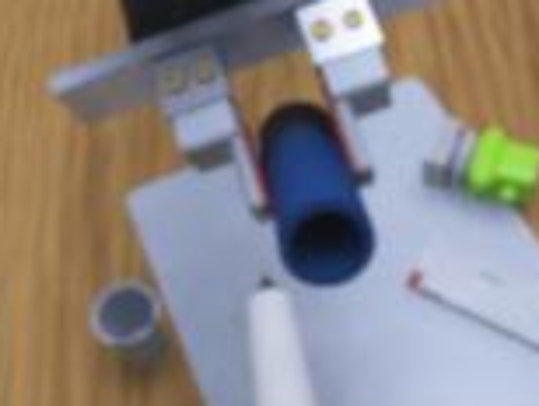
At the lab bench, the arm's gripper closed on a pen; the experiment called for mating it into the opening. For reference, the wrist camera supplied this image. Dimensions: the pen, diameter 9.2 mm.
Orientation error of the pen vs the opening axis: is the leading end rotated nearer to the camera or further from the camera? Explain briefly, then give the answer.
If it were straight, the pen would be seen about 29° from end-on
It's seen about 18° from end-on
Its tail end leans 29 - 18 = 11° nearer to the camera, so its leading end points further from the camera
Answer: Further
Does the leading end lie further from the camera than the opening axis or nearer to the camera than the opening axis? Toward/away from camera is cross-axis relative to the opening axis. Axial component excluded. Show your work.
Leading end at (265, 277), opening at (327, 244)
Gap along the axis ≈ 6.2 mm
Pushed straight in, it lands at (264, 263)
Its miss has a component of 6.9 px further from the camera
Scale that way ≈ 4.13 px/mm
Offset = 6.9 / 4.13 = 1.7 mm
Answer: Further
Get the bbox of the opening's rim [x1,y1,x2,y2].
[290, 210, 364, 277]
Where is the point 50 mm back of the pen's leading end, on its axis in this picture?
(281, 376)
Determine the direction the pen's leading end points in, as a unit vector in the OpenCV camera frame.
[-0.05, -0.18, 0.98]
